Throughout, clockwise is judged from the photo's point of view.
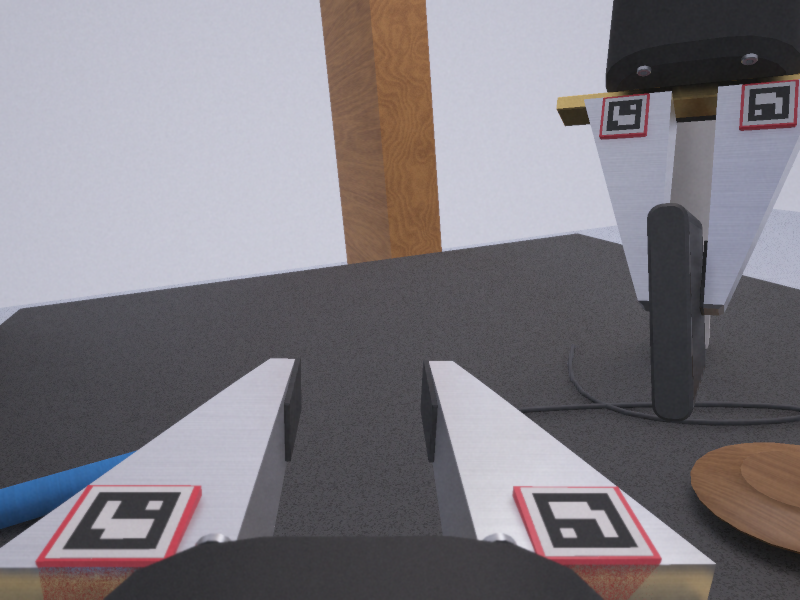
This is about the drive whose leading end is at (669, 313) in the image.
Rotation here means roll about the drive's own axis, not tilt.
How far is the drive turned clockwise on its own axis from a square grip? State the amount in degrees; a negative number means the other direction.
-4

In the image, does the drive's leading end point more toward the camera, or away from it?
Toward
